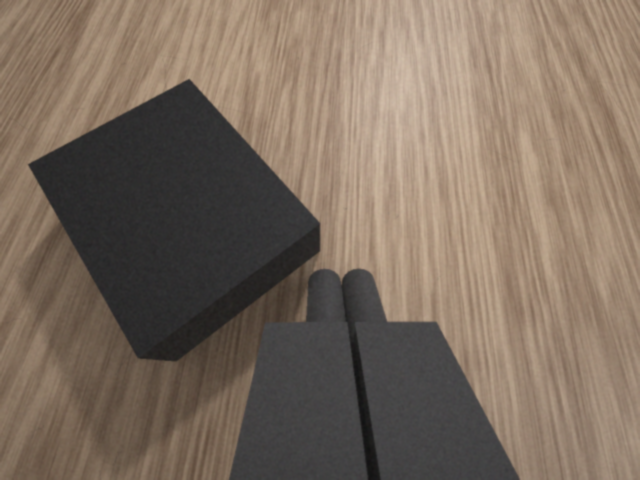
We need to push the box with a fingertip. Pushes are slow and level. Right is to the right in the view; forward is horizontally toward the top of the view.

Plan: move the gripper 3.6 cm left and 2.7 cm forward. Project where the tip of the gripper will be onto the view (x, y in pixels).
(259, 229)

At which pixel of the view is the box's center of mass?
(183, 210)

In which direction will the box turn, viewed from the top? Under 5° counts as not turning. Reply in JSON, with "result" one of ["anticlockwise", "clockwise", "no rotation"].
{"result": "anticlockwise"}
